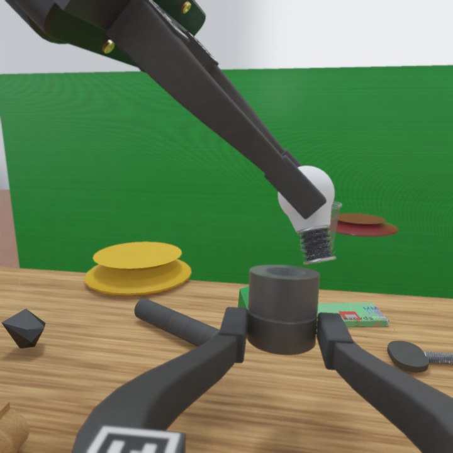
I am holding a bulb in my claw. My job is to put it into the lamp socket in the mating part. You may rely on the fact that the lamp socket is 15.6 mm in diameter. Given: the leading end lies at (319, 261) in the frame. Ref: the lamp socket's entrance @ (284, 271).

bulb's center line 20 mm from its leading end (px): (310, 214)
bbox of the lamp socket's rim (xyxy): [264, 267, 304, 276]
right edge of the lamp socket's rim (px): (305, 273)
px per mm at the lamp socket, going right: 2.6
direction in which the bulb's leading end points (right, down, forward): [0.17, 0.97, -0.15]
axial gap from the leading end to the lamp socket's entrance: 2.3 mm
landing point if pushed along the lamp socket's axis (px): (319, 267)
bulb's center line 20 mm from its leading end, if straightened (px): (322, 213)

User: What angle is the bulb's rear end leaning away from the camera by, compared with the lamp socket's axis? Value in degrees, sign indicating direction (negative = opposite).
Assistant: 11

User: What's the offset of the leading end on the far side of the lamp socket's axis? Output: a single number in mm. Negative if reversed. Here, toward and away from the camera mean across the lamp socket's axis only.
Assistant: 14.2

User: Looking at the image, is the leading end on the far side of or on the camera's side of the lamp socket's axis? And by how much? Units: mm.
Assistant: 14.2 mm to the far side
